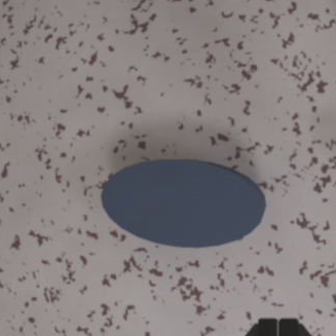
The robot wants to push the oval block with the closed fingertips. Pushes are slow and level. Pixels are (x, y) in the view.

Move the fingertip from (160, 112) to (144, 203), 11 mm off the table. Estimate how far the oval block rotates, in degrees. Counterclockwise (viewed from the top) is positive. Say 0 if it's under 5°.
33
